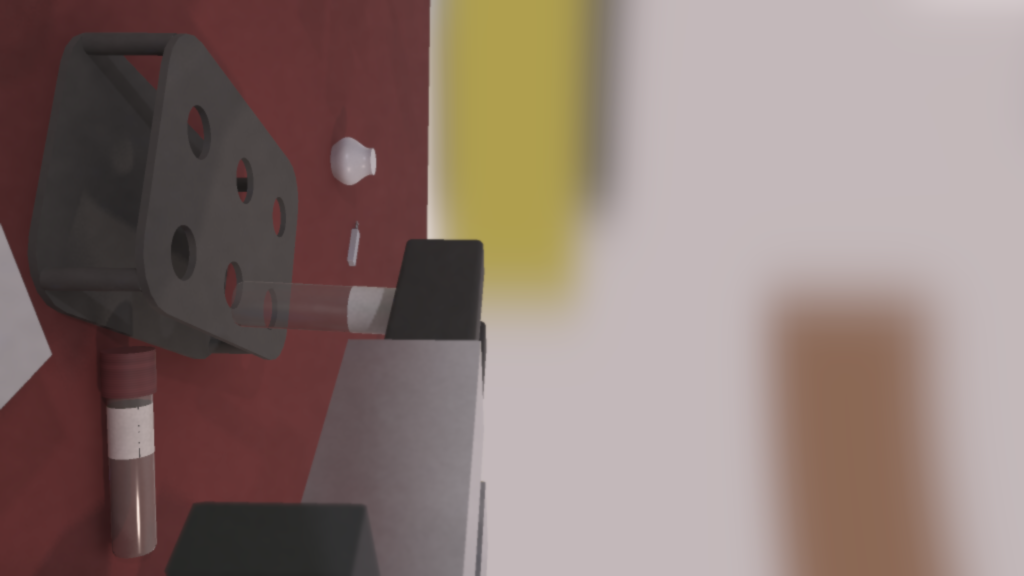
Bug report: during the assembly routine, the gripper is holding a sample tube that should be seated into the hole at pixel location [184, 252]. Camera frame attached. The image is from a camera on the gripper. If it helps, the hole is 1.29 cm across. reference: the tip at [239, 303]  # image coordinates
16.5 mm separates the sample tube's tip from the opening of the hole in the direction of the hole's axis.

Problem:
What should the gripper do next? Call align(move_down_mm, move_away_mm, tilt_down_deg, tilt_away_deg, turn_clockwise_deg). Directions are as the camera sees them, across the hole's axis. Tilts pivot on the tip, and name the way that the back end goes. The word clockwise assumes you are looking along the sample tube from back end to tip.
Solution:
align(-11.2, 9.5, -2, 0, 0)
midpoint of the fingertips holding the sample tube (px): [449, 296]
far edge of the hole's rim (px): [196, 253]
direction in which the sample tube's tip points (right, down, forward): [-1.00, -0.05, 0.01]
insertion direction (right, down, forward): [-1.00, -0.01, 0.01]
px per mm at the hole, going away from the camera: 2.0
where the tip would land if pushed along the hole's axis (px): [163, 302]
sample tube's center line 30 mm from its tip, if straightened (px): [377, 305]
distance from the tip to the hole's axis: 15 mm
